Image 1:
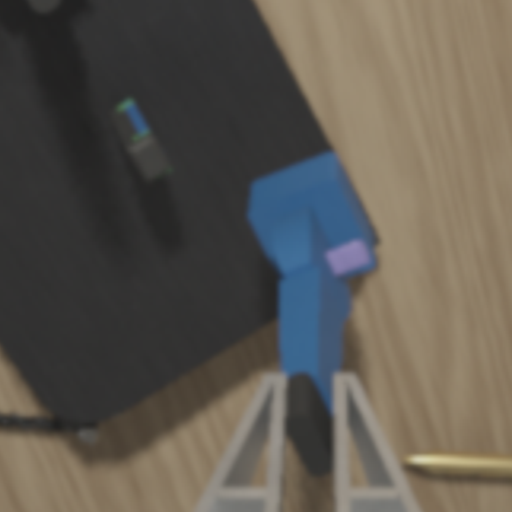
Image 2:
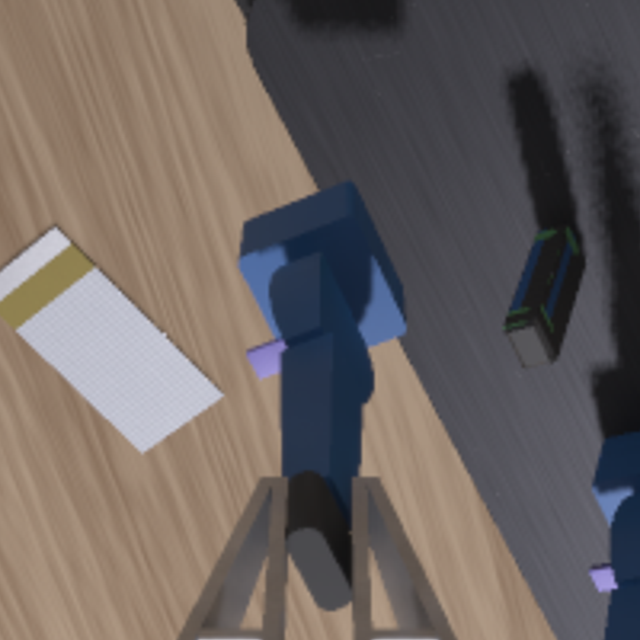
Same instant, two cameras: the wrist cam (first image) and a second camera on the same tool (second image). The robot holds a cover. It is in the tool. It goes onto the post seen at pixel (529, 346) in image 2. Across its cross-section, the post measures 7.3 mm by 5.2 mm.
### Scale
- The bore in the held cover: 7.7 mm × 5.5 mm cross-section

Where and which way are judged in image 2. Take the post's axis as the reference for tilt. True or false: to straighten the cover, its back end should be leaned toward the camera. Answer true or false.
false
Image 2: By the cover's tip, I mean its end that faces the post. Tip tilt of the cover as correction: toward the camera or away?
As correction, the tip should be tilted 11° toward the camera.
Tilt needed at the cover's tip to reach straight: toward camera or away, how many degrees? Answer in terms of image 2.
Toward, 11°
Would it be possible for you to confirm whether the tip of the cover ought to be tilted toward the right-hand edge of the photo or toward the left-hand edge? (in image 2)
It ought to be tilted toward the right-hand edge.
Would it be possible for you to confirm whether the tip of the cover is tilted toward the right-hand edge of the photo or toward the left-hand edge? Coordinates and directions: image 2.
It is tilted toward the left-hand edge.
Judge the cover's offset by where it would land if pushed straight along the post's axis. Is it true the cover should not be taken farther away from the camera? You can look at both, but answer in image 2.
No
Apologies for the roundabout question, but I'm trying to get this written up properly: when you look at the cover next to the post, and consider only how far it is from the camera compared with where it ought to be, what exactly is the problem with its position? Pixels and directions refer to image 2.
It's too close to the camera
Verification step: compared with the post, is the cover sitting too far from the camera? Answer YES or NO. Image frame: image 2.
NO
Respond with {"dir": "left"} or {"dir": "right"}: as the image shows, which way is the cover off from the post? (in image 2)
{"dir": "left"}
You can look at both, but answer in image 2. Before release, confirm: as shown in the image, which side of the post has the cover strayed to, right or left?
Left
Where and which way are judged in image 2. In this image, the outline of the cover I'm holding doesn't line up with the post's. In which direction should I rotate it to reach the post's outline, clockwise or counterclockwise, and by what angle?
Counterclockwise, 3°.
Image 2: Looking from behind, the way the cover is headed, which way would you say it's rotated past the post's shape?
Clockwise.
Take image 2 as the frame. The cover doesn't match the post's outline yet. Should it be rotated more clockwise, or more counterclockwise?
It should be rotated more counterclockwise.
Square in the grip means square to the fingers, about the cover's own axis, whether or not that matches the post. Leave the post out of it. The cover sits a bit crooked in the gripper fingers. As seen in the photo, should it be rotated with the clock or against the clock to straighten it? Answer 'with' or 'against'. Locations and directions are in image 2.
with
